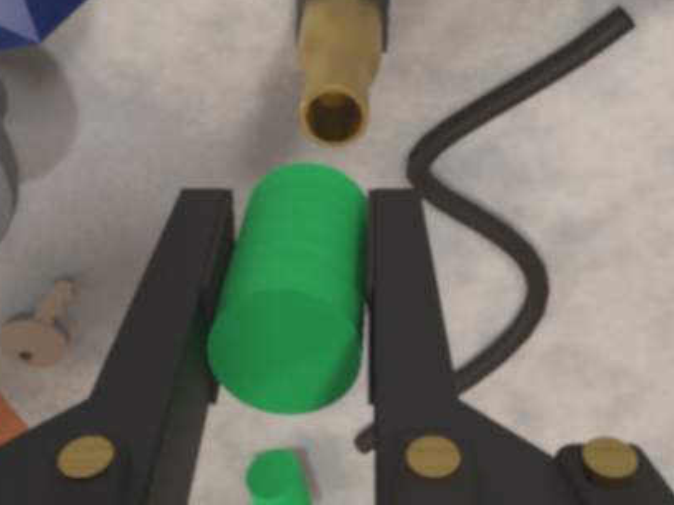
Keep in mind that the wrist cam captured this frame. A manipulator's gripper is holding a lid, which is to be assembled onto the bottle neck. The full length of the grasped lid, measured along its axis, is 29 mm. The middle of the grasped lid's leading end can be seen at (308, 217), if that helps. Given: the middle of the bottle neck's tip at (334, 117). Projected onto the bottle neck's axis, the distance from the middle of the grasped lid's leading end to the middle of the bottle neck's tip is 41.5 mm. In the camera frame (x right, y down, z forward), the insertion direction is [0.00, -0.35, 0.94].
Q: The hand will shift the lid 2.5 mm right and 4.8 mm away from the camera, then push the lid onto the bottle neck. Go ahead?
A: Not yet. Swing the lid's rear end 2° right, pivoting on its leading end. Then make that move, and slide it straight on.
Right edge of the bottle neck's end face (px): (368, 120)
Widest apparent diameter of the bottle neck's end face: 70 px
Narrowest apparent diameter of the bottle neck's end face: 62 px
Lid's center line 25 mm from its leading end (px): (288, 332)
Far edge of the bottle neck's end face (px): (331, 148)
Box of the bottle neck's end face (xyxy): [299, 86, 368, 148]
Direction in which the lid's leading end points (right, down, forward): [0.04, -0.35, 0.94]
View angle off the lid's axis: 33°
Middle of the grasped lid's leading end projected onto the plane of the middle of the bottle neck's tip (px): (322, 92)
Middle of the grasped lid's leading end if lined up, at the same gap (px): (323, 247)
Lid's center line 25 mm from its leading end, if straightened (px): (296, 332)
